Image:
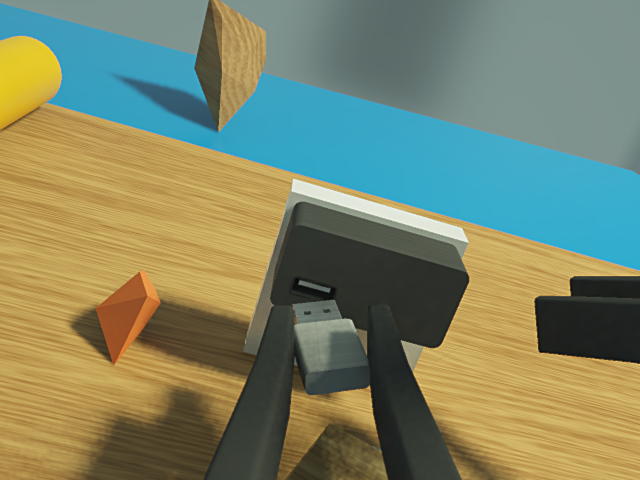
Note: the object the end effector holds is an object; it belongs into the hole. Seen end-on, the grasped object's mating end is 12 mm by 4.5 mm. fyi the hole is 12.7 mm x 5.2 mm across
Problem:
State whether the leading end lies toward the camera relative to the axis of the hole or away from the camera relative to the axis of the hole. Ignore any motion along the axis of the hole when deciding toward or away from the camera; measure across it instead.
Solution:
Toward

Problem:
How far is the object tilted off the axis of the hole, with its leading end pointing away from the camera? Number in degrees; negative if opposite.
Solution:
-1.9

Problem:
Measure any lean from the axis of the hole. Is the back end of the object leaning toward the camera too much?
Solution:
No

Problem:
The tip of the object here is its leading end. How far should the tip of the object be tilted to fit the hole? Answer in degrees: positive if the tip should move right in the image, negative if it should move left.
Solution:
+11.3°

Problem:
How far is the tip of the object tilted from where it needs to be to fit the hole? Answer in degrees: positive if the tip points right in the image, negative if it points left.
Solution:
-11.3°

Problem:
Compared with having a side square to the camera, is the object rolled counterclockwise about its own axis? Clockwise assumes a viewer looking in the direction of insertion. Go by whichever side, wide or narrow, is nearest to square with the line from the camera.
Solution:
No

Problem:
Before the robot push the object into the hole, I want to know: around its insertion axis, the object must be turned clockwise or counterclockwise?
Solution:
Clockwise

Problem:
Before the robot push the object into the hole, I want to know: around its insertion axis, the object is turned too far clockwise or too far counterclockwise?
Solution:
Too far counterclockwise

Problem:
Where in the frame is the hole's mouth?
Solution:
[313, 290]

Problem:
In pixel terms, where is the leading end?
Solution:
[313, 308]

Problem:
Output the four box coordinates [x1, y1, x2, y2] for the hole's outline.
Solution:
[290, 277, 336, 303]

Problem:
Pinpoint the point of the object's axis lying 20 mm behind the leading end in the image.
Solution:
[327, 348]

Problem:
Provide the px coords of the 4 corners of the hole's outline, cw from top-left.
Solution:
[295, 277], [336, 288], [331, 303], [290, 292]

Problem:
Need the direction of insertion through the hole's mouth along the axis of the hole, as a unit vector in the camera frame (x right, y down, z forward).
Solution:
[0.01, -0.40, 0.92]

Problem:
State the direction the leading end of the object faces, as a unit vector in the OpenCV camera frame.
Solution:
[-0.19, -0.43, 0.88]

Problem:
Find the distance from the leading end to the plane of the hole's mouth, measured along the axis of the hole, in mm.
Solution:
12.9 mm

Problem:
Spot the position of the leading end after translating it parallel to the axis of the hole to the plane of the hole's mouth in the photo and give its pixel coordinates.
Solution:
[314, 287]

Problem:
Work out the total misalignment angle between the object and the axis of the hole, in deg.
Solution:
11.5°
